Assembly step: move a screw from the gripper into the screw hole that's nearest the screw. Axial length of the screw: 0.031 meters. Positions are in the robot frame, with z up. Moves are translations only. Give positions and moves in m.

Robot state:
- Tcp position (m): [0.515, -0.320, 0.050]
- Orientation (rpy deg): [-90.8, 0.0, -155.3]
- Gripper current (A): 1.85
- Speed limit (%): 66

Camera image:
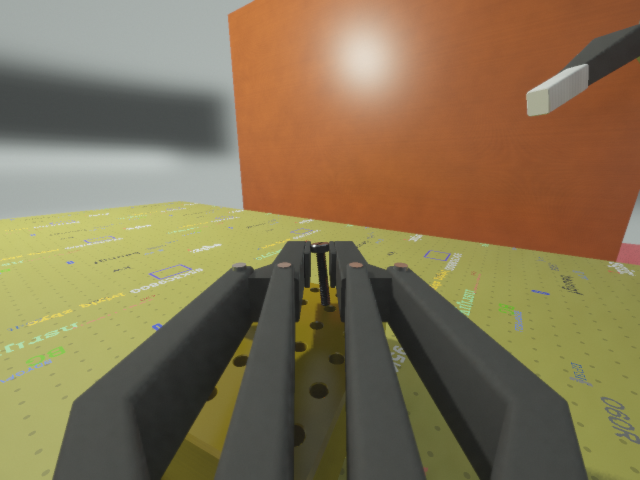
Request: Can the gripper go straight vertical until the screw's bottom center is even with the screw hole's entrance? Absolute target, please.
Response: [0.515, -0.320, 0.050]
